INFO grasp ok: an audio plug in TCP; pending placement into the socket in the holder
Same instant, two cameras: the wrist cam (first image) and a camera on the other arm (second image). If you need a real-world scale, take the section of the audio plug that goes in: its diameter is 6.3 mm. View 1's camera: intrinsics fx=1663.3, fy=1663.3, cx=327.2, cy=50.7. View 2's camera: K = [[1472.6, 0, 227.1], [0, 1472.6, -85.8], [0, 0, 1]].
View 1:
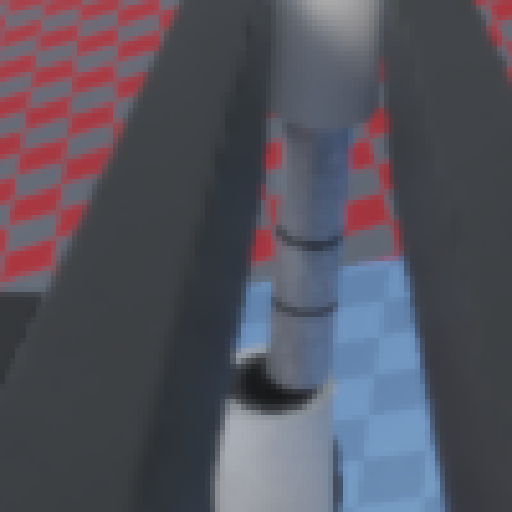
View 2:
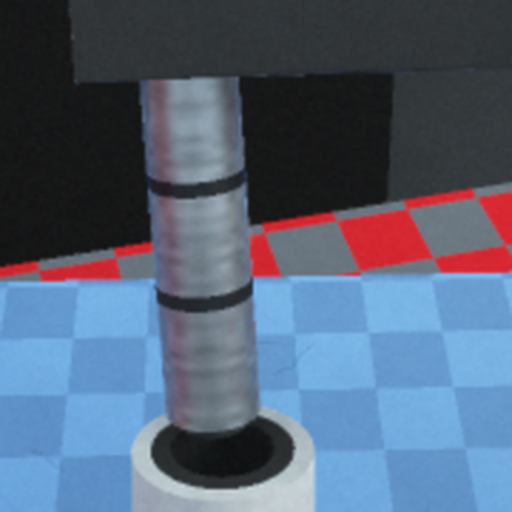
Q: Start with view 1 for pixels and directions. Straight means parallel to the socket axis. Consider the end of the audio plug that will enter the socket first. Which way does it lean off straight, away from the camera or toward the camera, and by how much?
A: Toward the camera, 2.7°
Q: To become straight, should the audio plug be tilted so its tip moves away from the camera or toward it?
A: It should be tilted so its tip moves away from the camera.
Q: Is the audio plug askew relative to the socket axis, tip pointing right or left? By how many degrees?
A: Left, 3.7°
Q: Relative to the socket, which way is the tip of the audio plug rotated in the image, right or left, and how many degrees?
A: Left, 3.7 degrees
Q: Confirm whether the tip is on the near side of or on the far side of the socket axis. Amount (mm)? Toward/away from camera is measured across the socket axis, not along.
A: Far side, 0.2 mm
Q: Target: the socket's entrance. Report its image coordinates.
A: [273, 382]
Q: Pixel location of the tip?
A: [297, 376]
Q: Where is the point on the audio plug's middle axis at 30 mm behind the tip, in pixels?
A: [320, 102]
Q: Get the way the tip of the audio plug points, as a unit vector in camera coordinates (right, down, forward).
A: [-0.08, 0.90, 0.43]
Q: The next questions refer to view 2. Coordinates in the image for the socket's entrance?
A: [222, 448]
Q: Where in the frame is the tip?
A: [214, 422]
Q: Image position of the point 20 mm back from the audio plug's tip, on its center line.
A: [192, 130]
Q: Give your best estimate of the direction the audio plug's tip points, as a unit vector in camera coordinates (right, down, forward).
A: [0.07, 0.99, 0.13]
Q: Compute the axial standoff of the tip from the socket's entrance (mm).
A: 0.5 mm
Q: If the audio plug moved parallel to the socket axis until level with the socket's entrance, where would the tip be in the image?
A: [214, 429]
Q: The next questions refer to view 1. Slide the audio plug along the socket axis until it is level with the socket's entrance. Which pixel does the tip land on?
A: [297, 380]
